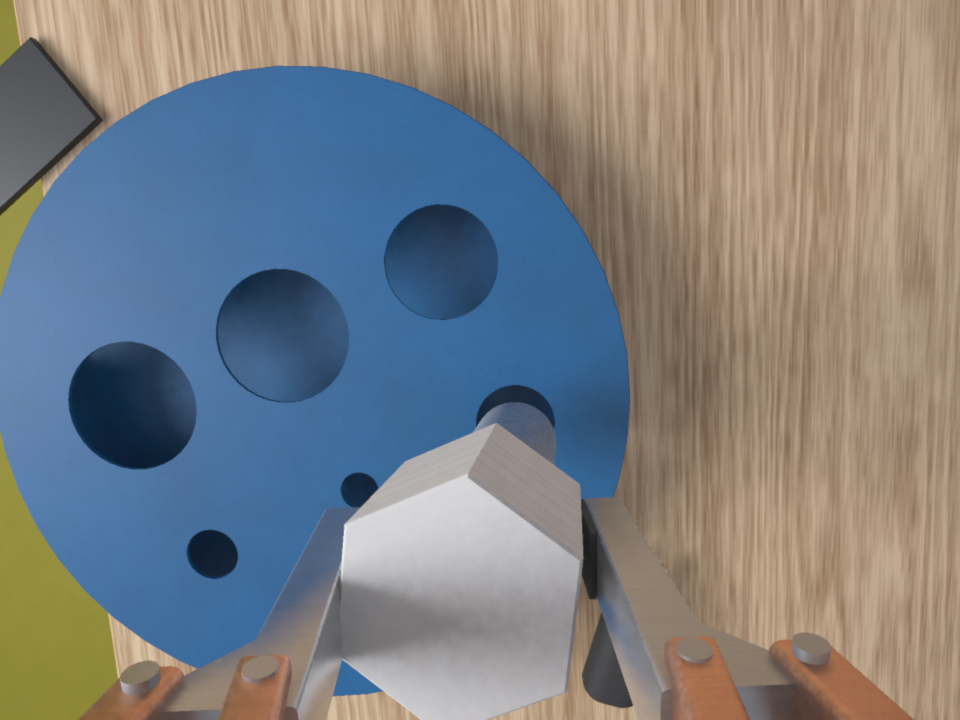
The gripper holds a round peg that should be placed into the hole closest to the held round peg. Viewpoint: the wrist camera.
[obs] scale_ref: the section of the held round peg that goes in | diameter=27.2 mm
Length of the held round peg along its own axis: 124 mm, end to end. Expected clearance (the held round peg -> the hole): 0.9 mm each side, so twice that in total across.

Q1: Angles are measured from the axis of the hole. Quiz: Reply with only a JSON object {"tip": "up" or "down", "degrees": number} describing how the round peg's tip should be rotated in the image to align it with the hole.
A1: {"tip": "up", "degrees": 4}
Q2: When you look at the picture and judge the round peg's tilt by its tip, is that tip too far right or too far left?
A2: The tip is too far right.
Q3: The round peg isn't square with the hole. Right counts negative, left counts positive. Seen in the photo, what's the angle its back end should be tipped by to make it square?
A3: -5°
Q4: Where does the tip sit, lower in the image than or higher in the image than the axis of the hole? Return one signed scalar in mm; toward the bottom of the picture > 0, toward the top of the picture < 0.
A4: 0.5
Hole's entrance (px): (515, 423)
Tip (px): (515, 442)
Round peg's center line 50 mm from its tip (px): (500, 483)
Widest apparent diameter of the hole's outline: 79 px
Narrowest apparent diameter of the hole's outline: 76 px
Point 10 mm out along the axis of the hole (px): (515, 431)
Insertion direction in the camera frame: [0.05, -0.17, 0.98]
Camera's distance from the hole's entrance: 25.8 cm
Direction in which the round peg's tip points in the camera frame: [0.13, -0.10, 0.99]
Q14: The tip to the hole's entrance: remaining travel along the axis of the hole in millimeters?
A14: Hard to tell when looking along the axis: about 19 to 45 mm. A look from the side would settle it.
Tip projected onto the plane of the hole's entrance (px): (515, 425)
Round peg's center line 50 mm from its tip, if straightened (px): (515, 495)
